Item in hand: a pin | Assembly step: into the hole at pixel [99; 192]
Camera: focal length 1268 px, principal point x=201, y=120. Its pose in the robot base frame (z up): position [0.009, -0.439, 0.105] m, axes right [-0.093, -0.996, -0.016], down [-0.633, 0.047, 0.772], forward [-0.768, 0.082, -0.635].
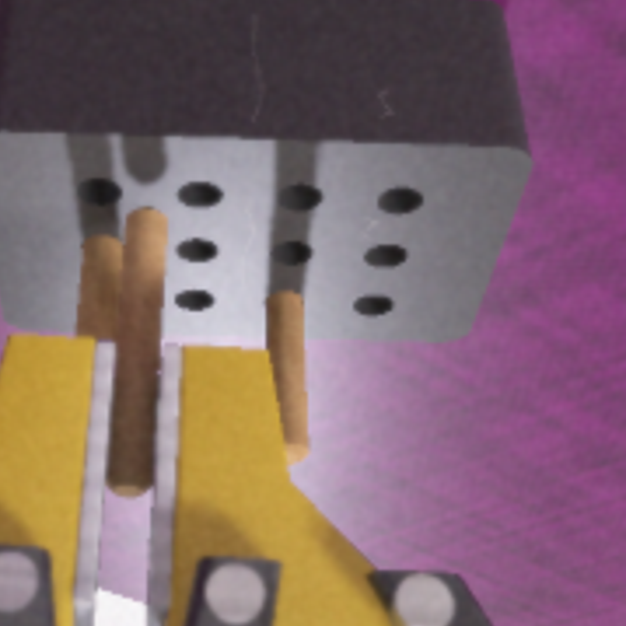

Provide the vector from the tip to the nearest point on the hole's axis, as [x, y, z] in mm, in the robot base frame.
[1.5, 5.0, 0.0]

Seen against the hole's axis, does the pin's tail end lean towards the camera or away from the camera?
away

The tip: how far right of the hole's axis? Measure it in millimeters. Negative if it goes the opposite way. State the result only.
+5.1

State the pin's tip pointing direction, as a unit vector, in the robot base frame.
[0.03, -0.02, -1.00]

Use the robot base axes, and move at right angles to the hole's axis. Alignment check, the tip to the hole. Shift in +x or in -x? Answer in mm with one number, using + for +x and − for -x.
+1.5

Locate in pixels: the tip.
x=147, y=214

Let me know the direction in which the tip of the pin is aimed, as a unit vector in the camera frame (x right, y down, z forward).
[0.03, -0.79, 0.61]

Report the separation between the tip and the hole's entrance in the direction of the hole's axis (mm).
2.0 mm

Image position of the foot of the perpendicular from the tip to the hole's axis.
x=98, y=207

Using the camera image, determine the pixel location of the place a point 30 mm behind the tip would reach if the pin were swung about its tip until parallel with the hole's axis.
x=132, y=487

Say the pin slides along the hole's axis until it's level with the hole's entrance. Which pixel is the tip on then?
x=148, y=198

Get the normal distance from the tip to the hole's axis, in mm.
5.2 mm
